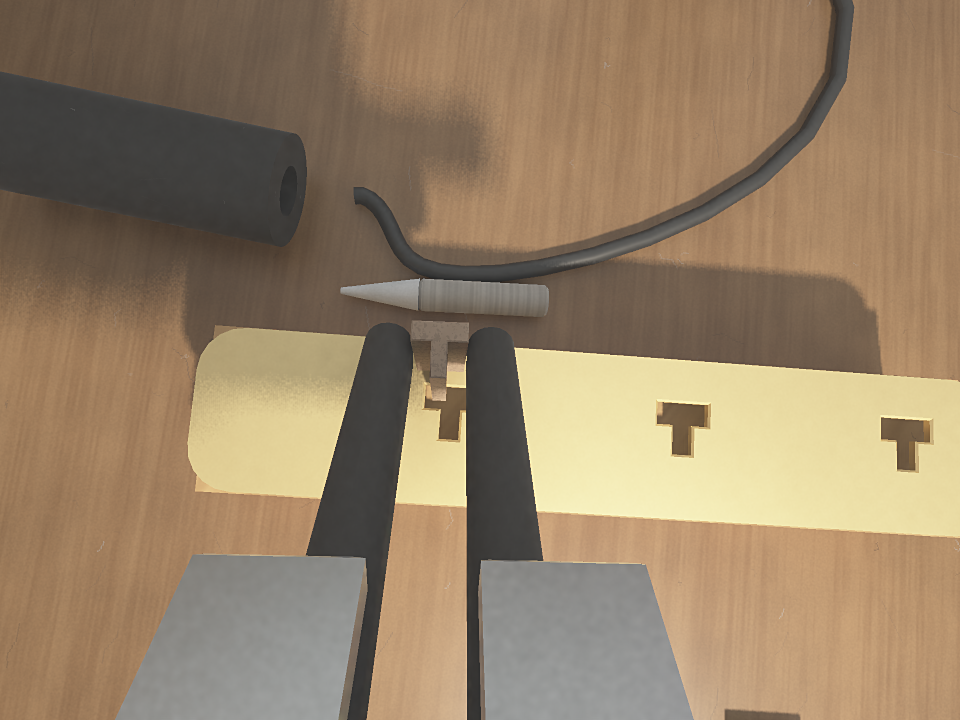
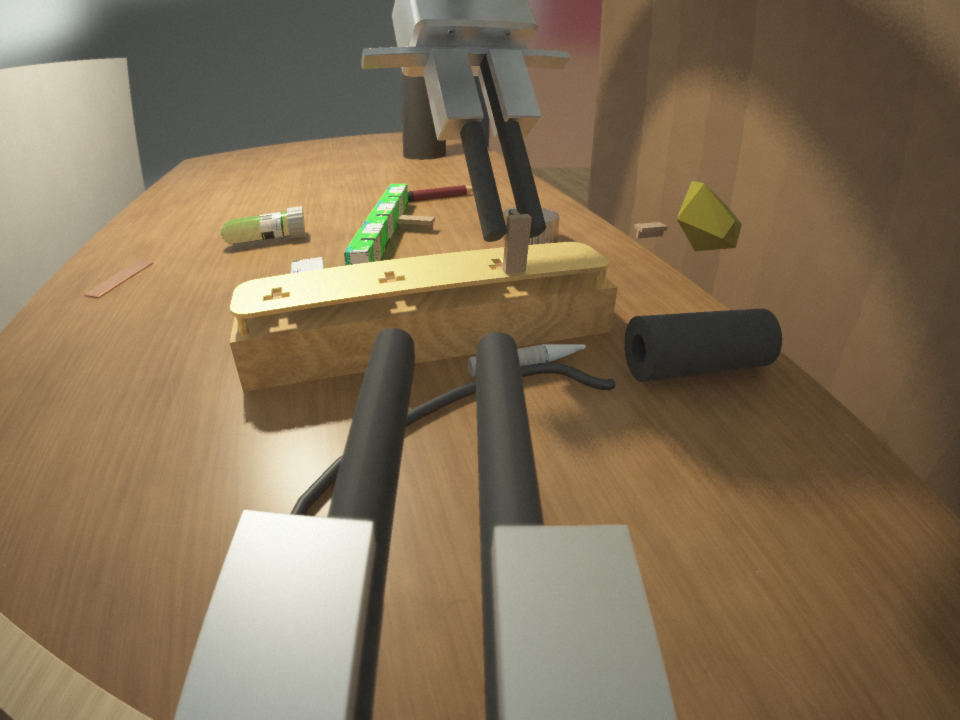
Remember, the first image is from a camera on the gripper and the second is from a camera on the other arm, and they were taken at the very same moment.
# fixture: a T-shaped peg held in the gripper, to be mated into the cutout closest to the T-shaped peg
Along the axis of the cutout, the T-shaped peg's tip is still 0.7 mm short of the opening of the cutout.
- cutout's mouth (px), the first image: [450, 412]
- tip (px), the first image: [440, 377]
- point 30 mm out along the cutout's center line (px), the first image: [451, 409]
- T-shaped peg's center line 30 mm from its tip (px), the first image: [439, 352]
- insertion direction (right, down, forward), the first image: [-0.06, 0.11, 0.99]
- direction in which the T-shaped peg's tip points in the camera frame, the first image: [-0.06, 0.21, 0.98]
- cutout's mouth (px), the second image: [500, 263]
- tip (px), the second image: [511, 267]
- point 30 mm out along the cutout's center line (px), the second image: [502, 212]
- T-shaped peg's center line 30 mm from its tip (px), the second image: [516, 217]
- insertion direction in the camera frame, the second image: [-0.02, 0.83, 0.55]
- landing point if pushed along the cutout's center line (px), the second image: [511, 269]
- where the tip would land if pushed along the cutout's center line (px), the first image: [440, 378]
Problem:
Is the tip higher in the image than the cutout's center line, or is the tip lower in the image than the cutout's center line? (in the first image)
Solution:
higher
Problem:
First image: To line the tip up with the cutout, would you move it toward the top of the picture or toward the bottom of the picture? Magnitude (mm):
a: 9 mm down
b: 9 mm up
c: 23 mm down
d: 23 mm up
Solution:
a
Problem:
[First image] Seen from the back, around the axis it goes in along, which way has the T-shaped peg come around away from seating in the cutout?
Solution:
Counterclockwise
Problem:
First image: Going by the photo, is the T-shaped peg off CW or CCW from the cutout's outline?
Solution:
It's off 2° CCW.
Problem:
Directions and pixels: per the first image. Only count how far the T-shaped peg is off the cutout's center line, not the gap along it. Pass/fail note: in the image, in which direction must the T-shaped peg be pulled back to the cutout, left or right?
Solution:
Right
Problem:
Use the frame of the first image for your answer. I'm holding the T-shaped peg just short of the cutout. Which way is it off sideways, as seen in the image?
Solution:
Left.
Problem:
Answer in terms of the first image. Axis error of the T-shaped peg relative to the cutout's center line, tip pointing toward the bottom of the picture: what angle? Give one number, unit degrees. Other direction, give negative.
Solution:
6
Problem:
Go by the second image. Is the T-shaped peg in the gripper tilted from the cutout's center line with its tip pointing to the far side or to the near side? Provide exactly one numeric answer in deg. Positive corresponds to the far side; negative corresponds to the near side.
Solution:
5
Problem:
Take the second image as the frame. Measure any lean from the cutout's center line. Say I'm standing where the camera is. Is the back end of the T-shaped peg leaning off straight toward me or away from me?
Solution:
Toward
